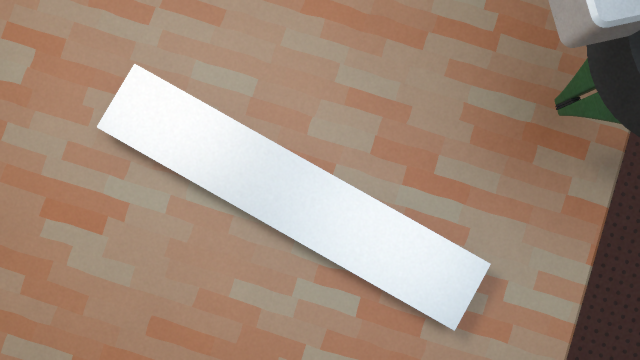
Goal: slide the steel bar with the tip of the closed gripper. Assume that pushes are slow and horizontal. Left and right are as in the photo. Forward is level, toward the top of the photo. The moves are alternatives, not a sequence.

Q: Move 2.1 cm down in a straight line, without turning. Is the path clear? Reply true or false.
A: true

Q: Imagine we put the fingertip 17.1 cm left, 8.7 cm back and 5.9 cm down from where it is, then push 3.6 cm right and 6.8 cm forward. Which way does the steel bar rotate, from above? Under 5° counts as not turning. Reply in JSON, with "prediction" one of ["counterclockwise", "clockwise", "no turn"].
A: {"prediction": "clockwise"}

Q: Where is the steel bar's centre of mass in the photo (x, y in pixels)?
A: (292, 196)

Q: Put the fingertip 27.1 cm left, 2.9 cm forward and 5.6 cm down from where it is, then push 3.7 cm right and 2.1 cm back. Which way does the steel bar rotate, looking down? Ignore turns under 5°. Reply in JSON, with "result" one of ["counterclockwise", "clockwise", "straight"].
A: {"result": "straight"}

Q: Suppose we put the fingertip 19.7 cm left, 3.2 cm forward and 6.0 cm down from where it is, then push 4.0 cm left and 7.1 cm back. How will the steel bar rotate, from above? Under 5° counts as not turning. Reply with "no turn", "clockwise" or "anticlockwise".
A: anticlockwise

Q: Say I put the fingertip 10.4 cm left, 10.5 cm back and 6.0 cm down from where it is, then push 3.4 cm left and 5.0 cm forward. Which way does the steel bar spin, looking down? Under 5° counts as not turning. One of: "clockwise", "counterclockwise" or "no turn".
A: counterclockwise

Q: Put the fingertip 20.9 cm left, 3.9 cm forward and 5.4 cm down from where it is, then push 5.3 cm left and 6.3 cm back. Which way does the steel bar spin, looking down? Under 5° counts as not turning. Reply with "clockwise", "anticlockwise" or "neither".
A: anticlockwise

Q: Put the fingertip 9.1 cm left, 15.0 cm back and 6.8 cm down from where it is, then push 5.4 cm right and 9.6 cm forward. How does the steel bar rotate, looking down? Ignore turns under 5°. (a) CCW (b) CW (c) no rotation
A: a

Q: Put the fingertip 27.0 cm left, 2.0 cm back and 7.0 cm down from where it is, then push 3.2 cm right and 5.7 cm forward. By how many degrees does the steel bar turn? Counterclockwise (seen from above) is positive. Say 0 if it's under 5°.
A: -18

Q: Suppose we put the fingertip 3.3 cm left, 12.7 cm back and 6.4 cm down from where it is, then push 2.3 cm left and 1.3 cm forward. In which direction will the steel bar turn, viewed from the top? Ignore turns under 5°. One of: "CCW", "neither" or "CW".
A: neither
